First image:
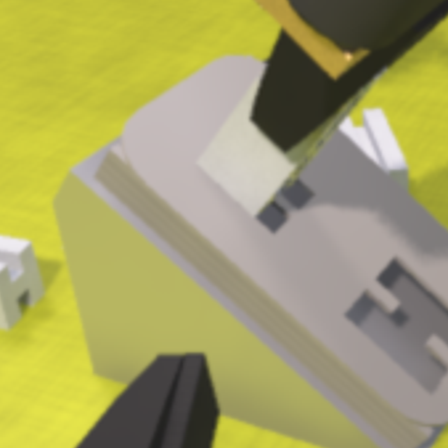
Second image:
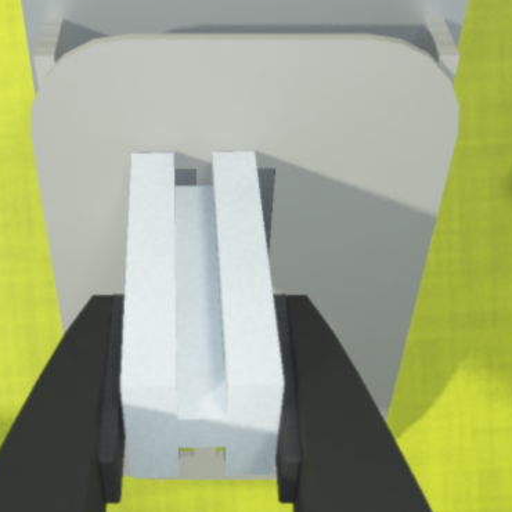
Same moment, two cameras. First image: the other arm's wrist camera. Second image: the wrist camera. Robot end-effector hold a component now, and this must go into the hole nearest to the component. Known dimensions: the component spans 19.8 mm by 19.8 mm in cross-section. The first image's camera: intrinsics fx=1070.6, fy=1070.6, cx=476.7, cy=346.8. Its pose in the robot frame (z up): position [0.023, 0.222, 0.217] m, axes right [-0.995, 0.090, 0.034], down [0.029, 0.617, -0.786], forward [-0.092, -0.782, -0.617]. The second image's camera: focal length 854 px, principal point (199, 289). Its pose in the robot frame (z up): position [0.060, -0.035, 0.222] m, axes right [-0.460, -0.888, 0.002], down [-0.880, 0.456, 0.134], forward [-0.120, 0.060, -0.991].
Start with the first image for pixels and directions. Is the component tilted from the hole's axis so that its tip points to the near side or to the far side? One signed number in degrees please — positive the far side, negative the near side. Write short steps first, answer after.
If it were straight, the component would be seen about 47° from end-on
It's seen about 48° from end-on
Its rear end leans 48 - 47 = 1° to the far side, so its tip points to the near side
So: -1
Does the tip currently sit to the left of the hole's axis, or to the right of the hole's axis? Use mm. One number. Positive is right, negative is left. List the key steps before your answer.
Tip at (245, 173), hole at (263, 184)
Gap along the axis ≈ 0.5 mm
Pushed straight in, it lands at (244, 175)
Its miss has a component of 20.7 px left
Scale that way ≈ 3.9 px/mm
Offset = 20.7 / 3.9 = 5.3 mm
So: -5.3
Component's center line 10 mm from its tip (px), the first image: (263, 150)
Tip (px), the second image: (193, 200)
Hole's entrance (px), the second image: (206, 221)
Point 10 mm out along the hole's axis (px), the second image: (207, 260)
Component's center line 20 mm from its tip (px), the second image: (196, 283)
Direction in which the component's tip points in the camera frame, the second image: [-0.03, -0.70, 0.71]
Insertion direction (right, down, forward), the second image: [0.00, -0.70, 0.72]
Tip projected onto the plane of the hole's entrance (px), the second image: (193, 198)
